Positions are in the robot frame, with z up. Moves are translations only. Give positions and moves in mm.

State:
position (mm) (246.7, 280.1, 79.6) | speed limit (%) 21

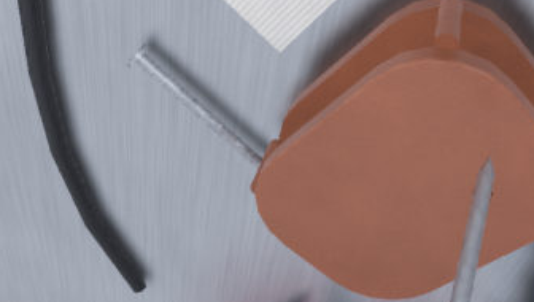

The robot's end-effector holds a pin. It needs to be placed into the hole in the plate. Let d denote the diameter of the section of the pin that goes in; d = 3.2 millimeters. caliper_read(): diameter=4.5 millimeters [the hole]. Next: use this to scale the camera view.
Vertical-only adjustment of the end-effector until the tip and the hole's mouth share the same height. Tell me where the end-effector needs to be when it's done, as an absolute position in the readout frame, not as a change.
(246.7, 280.1, 70.6)
